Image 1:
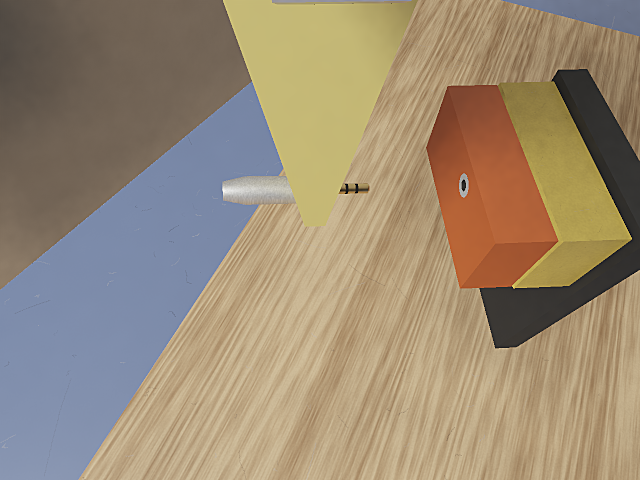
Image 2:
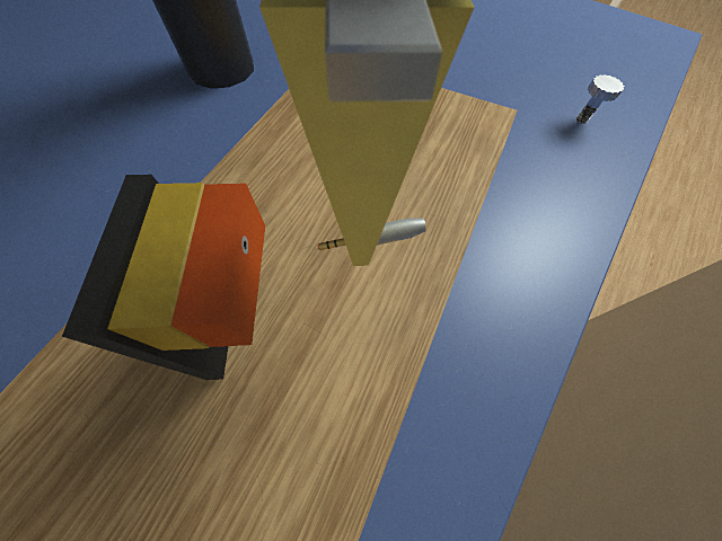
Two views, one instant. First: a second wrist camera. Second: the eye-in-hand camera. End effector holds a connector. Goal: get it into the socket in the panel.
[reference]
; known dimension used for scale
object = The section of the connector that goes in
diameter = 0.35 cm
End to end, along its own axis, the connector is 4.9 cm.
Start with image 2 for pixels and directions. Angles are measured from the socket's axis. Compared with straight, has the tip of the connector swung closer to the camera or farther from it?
farther

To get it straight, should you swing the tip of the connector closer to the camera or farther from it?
closer

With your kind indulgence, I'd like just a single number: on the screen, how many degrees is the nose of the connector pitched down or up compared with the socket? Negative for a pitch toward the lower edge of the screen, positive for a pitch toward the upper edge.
-10°

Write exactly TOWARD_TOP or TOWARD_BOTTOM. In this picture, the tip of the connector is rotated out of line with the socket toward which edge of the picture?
TOWARD_BOTTOM

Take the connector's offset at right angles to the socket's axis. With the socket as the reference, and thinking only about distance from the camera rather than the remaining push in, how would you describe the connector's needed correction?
Closer to the camera

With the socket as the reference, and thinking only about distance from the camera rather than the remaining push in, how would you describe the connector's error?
Further from the camera than the target
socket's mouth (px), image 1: (463, 185)
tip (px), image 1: (368, 188)
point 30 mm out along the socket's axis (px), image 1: (377, 188)
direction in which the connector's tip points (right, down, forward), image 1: [0.97, -0.05, 0.23]
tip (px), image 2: (318, 247)
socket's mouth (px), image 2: (245, 245)
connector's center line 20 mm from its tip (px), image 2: (361, 238)
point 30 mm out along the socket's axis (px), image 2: (312, 242)
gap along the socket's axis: 32.7 mm
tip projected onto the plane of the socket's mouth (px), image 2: (245, 249)
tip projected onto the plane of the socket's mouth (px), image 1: (461, 185)

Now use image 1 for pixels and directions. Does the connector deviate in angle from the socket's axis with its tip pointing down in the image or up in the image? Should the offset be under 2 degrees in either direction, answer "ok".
ok
